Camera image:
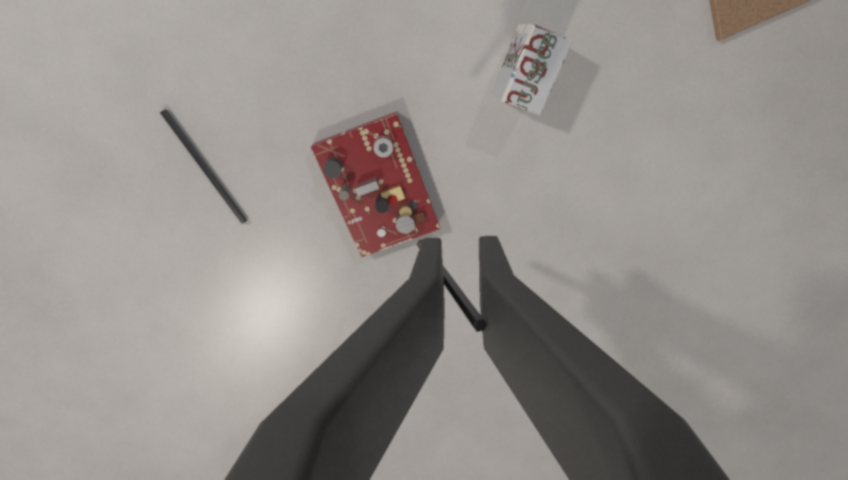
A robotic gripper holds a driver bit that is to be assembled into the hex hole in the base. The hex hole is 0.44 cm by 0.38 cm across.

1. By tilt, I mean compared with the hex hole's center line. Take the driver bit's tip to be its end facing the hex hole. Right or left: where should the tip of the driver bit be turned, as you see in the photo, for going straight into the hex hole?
right
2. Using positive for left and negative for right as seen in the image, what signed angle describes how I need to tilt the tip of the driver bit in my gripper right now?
-10°
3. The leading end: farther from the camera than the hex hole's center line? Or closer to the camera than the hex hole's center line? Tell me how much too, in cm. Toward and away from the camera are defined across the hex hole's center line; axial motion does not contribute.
farther, 1.95 cm
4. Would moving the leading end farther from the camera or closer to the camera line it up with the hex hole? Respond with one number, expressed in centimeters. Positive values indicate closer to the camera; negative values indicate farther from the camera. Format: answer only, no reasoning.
1.95
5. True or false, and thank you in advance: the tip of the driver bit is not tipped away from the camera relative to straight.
False
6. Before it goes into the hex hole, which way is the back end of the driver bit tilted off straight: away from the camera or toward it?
The back end is tilted 3° toward the camera.
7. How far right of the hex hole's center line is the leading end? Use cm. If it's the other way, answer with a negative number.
1.11
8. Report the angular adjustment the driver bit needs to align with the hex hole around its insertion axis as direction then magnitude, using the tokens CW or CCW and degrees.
CCW 16
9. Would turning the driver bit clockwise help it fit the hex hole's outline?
No.
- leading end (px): [421, 243]
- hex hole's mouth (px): [383, 147]
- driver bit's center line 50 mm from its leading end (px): [473, 316]
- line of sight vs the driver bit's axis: 24°
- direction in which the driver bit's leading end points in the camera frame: [-0.24, -0.32, 0.92]
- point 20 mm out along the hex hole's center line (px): [382, 160]
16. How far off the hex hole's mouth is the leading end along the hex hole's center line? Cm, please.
Hard to tell when looking along the axis: roughly 3.80 to 5.90 cm. A look from the side would settle it.
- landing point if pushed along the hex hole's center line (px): [413, 193]
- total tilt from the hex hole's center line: 11°
